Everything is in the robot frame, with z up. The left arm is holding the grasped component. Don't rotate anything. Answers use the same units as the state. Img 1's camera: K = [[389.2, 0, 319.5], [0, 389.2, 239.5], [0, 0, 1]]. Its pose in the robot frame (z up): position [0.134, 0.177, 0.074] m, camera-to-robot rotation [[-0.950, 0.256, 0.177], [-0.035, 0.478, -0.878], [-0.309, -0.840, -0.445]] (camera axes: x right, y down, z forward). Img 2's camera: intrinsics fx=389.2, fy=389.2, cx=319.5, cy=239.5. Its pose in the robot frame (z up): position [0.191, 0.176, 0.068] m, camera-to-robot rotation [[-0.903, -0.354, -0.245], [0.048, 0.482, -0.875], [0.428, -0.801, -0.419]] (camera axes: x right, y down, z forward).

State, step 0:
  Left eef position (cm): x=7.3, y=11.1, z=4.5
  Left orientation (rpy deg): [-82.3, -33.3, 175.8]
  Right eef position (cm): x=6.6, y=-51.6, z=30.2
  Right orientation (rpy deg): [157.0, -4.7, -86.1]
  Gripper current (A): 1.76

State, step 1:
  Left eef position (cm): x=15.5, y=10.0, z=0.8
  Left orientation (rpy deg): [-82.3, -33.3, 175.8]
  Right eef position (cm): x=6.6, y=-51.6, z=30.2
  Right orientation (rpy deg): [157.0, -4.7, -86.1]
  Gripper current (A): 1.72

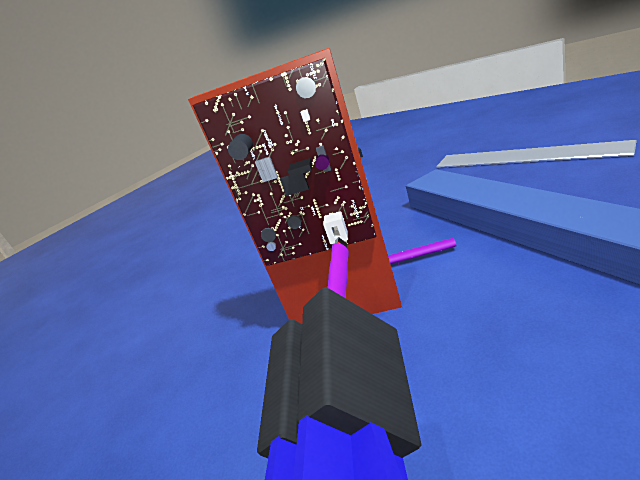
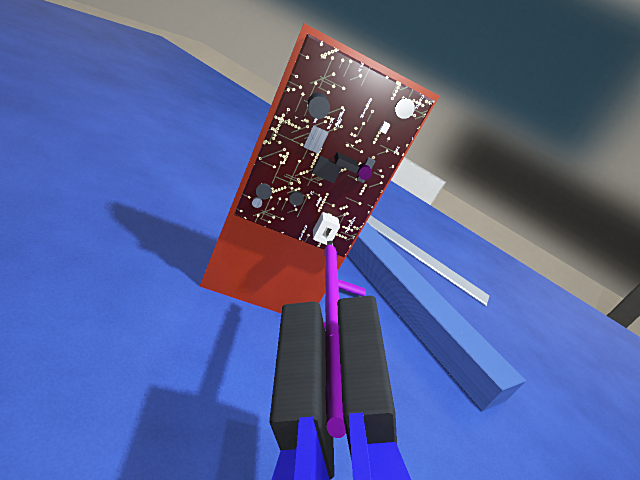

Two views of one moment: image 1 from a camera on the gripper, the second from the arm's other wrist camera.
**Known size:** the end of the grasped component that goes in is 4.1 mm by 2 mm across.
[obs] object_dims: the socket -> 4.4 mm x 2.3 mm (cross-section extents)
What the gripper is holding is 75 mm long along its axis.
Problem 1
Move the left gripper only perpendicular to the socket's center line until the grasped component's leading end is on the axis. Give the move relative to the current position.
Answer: x=0.2, y=0.0, z=0.1
